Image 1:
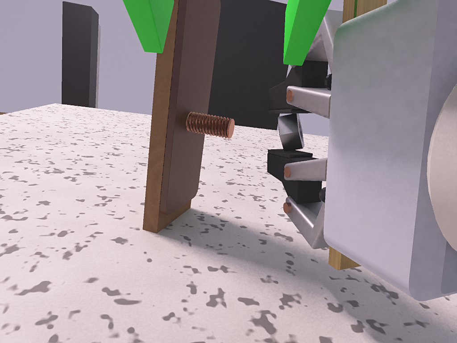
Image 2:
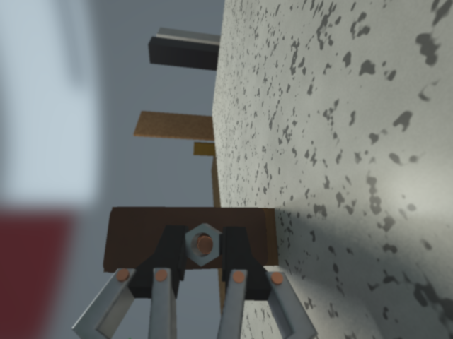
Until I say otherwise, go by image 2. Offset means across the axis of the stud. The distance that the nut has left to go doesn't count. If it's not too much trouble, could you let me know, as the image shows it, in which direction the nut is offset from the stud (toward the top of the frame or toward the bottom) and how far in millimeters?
Toward the top of the frame, 2.4 mm
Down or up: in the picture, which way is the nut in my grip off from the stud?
up
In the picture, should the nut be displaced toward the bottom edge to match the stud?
Yes
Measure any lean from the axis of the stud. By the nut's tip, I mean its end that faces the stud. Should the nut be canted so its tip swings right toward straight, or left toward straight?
Left
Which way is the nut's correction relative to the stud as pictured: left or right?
Right
